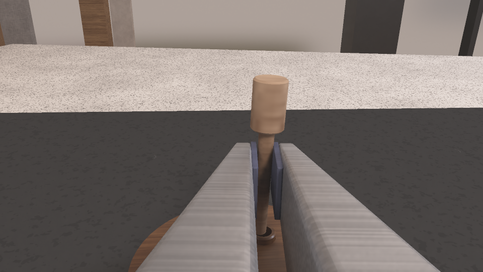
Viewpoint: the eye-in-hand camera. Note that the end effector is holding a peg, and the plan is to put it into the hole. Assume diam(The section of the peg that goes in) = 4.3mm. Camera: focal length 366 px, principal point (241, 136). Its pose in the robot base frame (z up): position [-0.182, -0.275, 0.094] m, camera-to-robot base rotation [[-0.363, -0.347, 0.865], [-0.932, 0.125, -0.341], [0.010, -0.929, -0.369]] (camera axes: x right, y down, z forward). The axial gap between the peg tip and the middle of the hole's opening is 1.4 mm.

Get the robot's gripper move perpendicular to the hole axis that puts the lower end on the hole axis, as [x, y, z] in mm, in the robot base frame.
[1.3, -1.9, 0.0]
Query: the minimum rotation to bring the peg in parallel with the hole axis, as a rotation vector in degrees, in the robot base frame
[-2, 1, 0]
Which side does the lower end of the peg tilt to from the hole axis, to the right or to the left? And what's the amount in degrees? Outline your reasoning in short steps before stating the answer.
Lower end at (258, 230)
30 mm back along its center line: (266, 138)
If it were straight, that would be at (262, 138)
The difference has a component of 4.3 px to the right
At about 3.71 px/mm, that's 4.3 / 3.71 = 1.2 mm
Its tail end leans asin(1.2 / 30) = 2° that way, so its lower end points to the left
Answer: 2° left
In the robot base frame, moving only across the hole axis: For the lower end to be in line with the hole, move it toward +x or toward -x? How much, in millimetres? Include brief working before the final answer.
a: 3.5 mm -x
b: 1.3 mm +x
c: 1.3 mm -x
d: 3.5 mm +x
Move to the right ≈ 1.2 mm, along [-0.43, -0.90, 0.00]
Move further from the camera ≈ 2.0 mm, along [0.90, -0.43, 0.00]
x: 1.2 × -0.43 + 2.0 × 0.9 = 1.3 mm
Answer: b
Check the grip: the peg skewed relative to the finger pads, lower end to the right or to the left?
left
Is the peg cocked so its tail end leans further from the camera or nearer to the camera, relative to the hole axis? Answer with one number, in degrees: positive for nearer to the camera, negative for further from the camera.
0
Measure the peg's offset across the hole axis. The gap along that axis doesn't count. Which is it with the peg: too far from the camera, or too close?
Too close to the camera, 2.0 mm.
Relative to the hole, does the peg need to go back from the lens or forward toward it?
Back from the lens, 2.0 mm.
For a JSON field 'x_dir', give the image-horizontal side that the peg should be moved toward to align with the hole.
right
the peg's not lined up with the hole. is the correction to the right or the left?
to the right
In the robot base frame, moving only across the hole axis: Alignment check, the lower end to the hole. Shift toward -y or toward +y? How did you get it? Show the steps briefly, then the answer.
Move to the right ≈ 1.2 mm, along [-0.43, -0.90, 0.00]
Move further from the camera ≈ 2.0 mm, along [0.90, -0.43, 0.00]
y: 1.2 × -0.9 + 2.0 × -0.43 = -1.9 mm
Answer: -y
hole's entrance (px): (262, 231)
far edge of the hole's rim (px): (263, 225)
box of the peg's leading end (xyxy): [251, 226, 266, 235]
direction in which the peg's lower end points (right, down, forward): [-0.05, 0.93, 0.37]
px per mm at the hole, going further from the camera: 2.0
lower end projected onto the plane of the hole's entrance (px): (258, 234)
